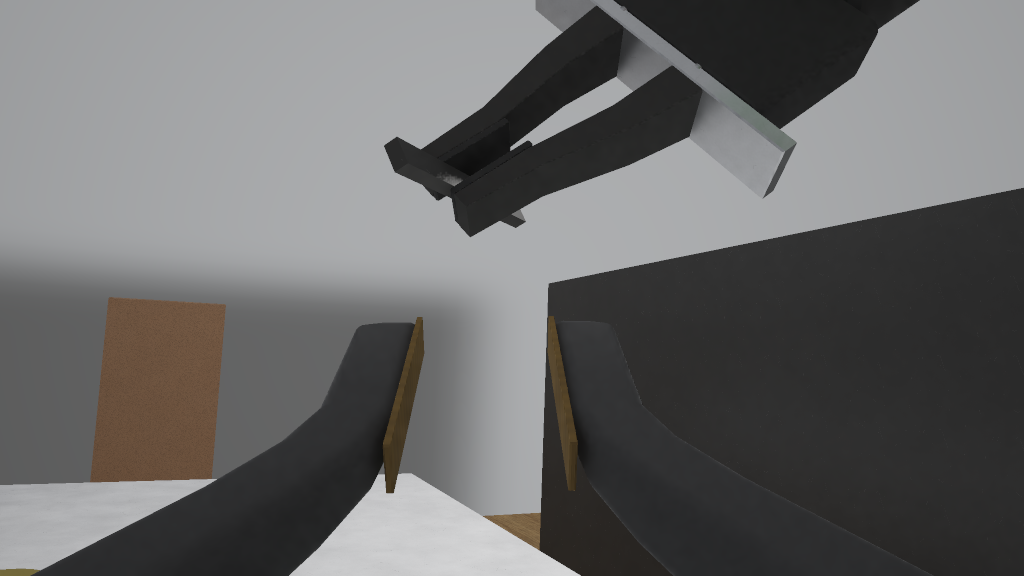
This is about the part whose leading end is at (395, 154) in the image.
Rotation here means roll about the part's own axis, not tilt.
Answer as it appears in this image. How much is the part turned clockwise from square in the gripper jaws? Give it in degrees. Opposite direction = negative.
+18
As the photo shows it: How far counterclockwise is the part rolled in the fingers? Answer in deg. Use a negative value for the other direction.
-18
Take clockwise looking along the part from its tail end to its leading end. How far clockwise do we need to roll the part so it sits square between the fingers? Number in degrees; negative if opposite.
+18
